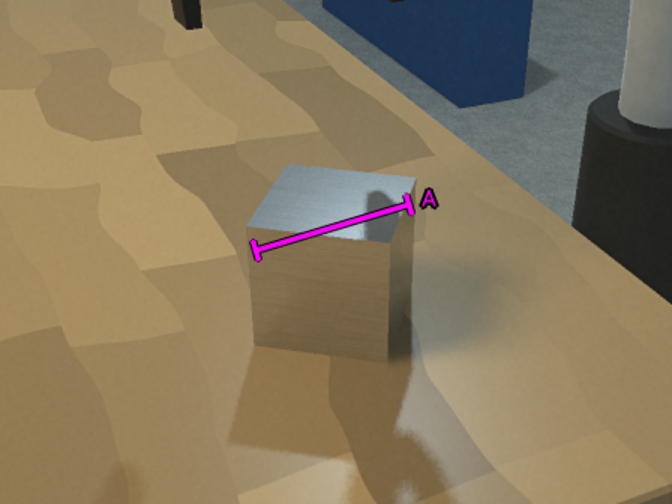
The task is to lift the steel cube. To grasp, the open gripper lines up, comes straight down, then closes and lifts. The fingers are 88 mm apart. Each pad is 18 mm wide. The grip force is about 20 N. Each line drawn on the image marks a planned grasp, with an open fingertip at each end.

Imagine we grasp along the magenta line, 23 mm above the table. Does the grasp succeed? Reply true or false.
false
